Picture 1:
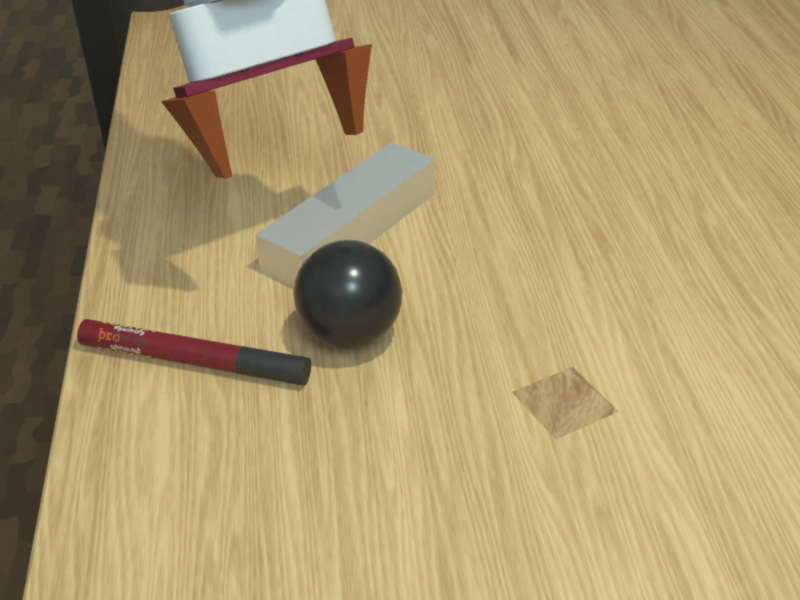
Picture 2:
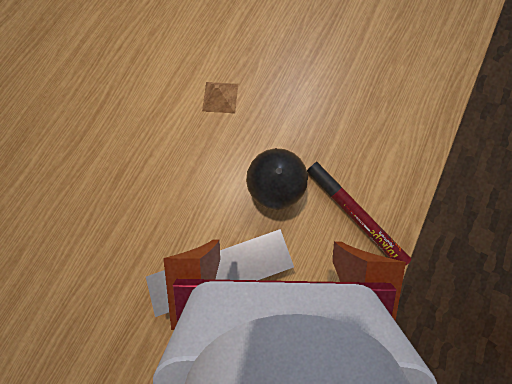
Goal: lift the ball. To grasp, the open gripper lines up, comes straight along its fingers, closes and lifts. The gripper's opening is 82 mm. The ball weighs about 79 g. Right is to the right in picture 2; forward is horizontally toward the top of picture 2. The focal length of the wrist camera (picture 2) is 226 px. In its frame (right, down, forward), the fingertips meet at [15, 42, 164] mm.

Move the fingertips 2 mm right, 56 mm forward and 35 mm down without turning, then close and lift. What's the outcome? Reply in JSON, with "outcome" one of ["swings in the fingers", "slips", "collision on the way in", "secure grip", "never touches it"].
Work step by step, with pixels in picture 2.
Open fingertips: [230, 185] and [319, 185]
Their height above the table: 55 mm
Way in: clear.
The fingers overlap it by 5 mm from their tips.
They meet a corner or a slope.
That's too steep for friction to hold.
Answer: {"outcome": "slips"}

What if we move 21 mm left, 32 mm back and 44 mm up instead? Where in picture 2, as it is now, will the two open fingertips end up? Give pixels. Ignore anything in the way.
[162, 318] and [322, 322]
